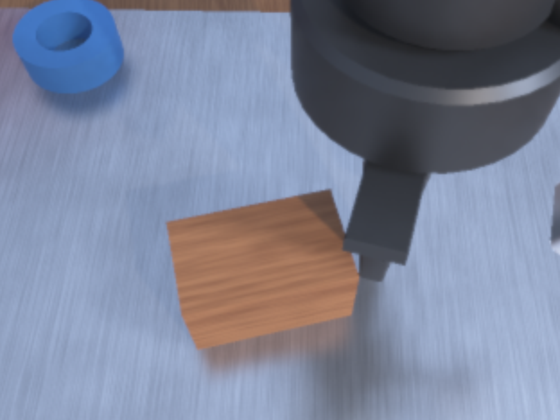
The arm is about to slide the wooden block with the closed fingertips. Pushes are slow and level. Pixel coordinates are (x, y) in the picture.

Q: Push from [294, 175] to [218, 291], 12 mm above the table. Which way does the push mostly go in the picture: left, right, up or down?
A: down

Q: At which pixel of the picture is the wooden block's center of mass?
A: [262, 270]

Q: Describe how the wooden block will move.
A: It slides, and turns counterclockwise by about 30° (seen from above).
